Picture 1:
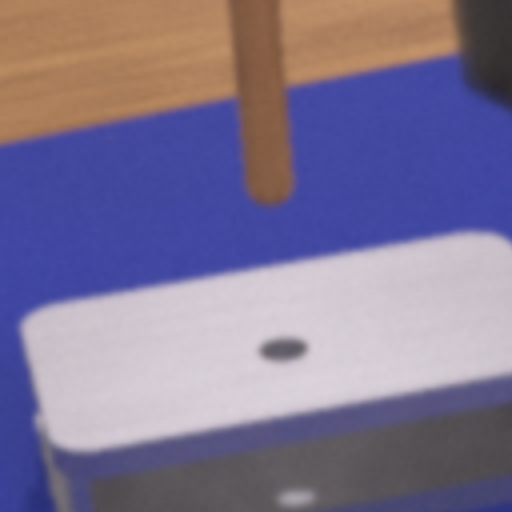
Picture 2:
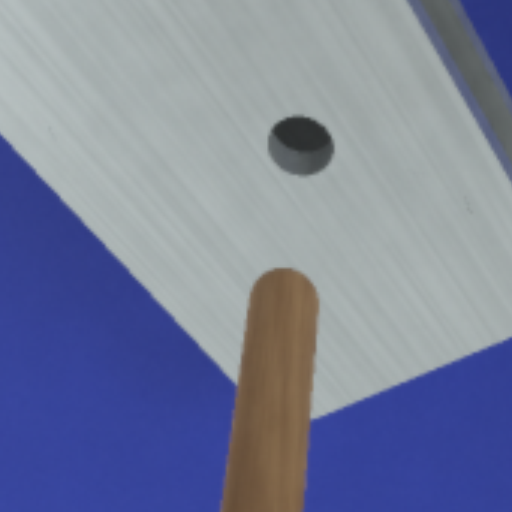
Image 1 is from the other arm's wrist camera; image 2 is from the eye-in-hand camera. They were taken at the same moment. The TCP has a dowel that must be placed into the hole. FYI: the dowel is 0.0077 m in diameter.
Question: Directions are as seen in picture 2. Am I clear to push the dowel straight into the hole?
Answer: Yes. It's lined up and straight, so slide it straight in.
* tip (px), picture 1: (271, 204)
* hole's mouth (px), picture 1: (283, 349)
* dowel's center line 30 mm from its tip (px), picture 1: (255, 22)
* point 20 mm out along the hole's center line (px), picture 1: (274, 239)
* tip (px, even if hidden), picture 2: (286, 281)
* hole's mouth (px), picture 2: (300, 146)
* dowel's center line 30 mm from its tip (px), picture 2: (265, 482)
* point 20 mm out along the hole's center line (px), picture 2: (290, 246)
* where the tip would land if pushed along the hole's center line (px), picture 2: (300, 146)
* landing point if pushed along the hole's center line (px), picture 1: (283, 349)
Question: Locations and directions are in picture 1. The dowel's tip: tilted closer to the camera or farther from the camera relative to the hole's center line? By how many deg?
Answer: 0°
